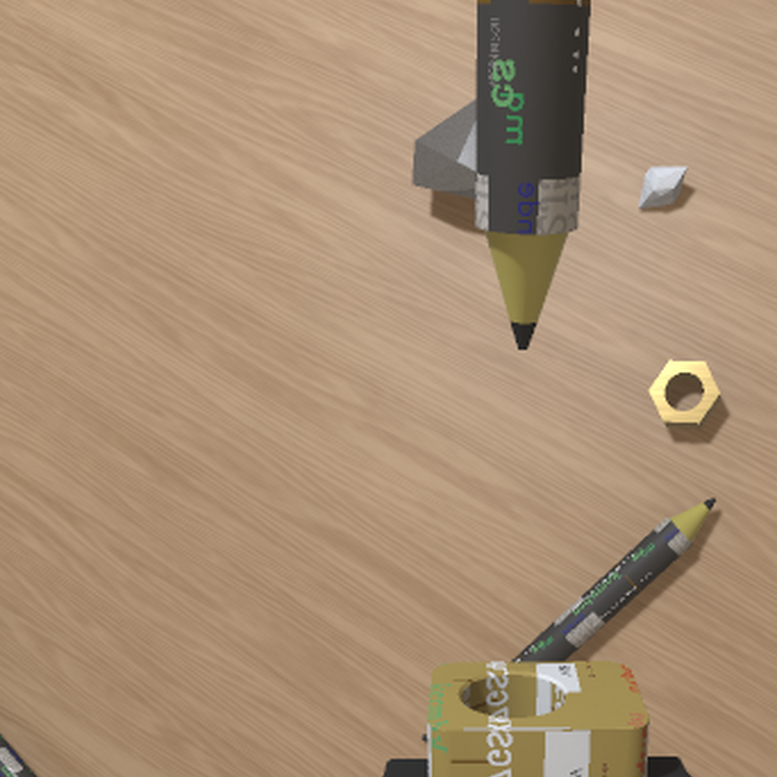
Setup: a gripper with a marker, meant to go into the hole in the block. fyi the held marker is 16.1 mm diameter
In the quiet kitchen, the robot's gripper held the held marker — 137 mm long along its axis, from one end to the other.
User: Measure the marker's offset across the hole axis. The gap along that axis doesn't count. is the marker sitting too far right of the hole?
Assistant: yes

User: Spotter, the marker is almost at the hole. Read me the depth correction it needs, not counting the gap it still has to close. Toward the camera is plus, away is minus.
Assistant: -5.3 mm

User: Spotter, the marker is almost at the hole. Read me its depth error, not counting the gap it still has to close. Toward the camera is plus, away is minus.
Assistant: +5.3 mm

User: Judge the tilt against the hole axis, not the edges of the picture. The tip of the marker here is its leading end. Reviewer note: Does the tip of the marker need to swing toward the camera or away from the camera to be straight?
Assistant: The tip needs to swing 11° toward the camera.

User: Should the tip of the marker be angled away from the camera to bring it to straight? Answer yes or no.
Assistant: no
